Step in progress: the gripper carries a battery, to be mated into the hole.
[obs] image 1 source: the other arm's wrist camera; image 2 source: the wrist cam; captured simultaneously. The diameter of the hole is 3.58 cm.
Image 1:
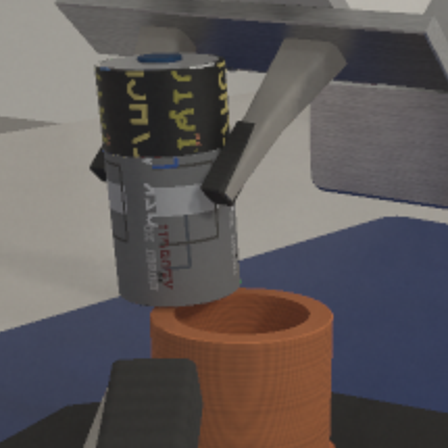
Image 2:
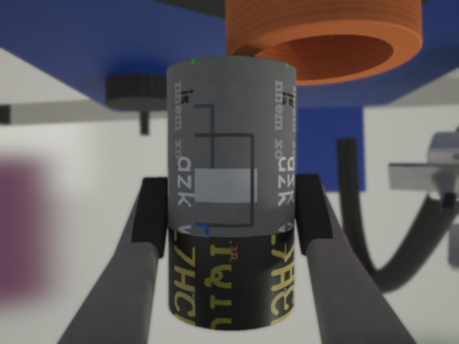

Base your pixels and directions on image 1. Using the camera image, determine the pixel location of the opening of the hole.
(242, 312)
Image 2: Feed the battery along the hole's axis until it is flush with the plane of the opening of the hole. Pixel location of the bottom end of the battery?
(231, 62)
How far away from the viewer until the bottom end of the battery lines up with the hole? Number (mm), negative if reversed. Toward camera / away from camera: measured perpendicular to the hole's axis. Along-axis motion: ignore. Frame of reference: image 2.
+3
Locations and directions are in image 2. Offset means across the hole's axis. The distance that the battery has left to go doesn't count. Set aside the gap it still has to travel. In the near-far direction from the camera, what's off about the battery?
It's too near the camera.
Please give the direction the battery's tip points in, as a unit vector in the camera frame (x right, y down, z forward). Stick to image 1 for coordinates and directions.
[0.03, 0.93, 0.37]
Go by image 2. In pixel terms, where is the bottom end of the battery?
(231, 71)
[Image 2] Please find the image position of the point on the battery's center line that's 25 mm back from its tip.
(231, 168)
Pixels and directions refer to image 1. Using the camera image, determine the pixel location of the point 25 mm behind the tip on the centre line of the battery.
(172, 198)
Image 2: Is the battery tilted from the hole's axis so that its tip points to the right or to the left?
Right
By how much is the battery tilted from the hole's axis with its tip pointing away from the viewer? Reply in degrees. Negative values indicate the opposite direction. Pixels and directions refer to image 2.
-4
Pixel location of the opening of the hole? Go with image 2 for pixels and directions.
(318, 61)
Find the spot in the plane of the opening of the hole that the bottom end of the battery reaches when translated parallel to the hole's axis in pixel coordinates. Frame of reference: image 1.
(180, 296)
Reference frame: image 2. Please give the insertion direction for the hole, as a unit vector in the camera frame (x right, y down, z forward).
[-0.02, -1.00, 0.03]
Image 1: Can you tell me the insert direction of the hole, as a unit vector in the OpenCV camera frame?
[-0.03, 0.95, 0.32]
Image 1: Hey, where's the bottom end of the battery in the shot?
(180, 287)
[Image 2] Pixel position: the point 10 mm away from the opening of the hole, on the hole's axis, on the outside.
(319, 99)
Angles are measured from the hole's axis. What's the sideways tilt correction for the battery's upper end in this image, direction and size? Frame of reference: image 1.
Right, 4°
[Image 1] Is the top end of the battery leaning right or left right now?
Left
